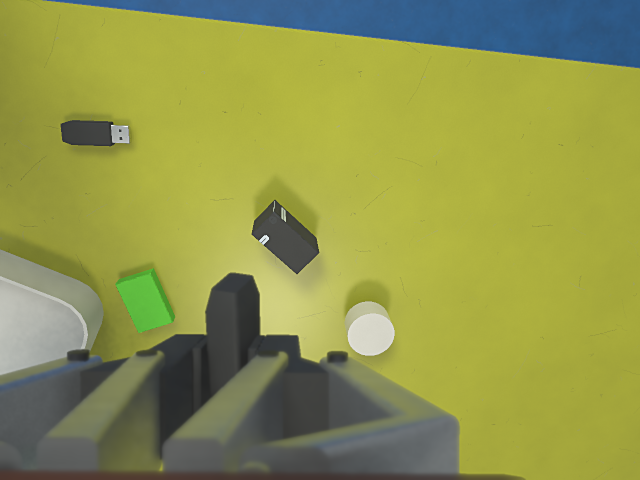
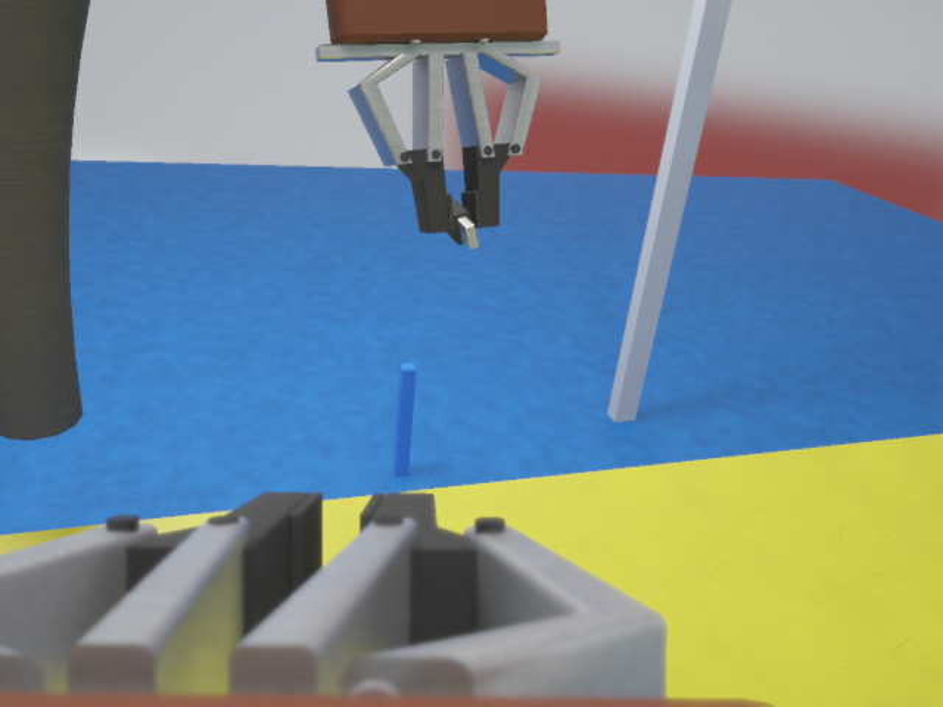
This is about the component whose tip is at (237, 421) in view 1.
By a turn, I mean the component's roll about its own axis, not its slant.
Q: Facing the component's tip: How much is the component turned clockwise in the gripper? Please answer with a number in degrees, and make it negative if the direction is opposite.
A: -15
